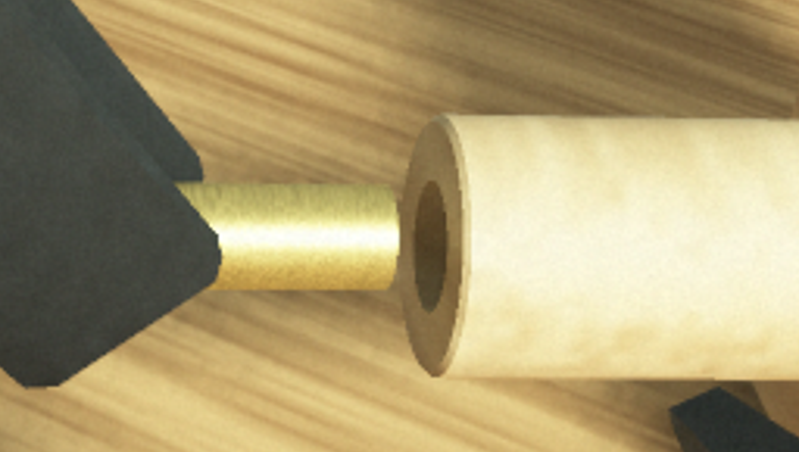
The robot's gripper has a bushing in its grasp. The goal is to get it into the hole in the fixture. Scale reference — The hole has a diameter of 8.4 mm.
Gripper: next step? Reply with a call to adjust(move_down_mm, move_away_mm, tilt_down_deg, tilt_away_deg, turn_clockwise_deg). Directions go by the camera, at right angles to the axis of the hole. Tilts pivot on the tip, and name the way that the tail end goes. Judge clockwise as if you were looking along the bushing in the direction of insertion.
adjust(0.5, 0.2, 0, 0, 0)
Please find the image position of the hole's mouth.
[429, 246]
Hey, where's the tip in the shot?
[385, 237]
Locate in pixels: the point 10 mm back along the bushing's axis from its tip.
[227, 236]
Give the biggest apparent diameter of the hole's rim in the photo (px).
132 px
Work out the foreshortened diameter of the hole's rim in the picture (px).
33 px
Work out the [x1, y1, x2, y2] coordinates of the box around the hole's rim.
[413, 180, 447, 312]
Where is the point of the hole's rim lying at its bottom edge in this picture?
[428, 312]
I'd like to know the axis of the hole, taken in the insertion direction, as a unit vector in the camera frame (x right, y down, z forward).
[1.00, 0.01, 0.08]
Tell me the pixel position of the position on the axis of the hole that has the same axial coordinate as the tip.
[384, 245]
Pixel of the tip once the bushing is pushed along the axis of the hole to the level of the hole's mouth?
[430, 237]
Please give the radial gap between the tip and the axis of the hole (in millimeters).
0.6 mm
